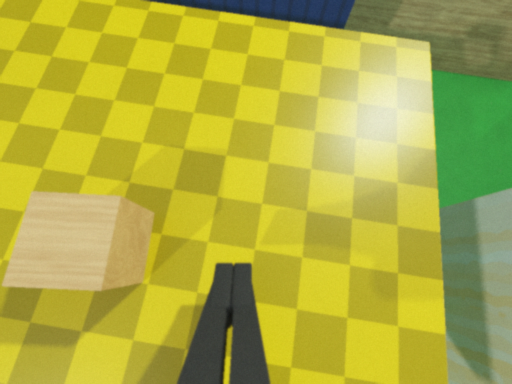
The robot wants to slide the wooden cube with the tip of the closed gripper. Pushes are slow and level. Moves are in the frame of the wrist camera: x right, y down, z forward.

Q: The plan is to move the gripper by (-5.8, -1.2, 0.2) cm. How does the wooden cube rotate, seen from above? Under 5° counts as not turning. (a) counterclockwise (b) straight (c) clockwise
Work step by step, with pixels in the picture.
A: The push goes from (234, 272) to (111, 245).
In the picture, it goes mostly left.
The center of mass is at (93, 242). Projected to the push's height, it's at (88, 241).
The push's line passes through the center of mass.
Pushing left, through the center of mass, slides it with almost no turn.
Answer: b
